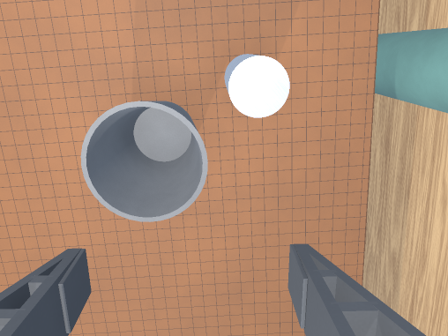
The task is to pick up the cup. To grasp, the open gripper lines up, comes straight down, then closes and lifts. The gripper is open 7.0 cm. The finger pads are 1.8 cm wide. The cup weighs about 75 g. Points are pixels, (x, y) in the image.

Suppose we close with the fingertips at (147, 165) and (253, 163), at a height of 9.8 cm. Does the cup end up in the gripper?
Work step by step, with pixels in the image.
Way in: clear.
Between the pads: nothing. They close 0.3 cm short of it.
Answer: No
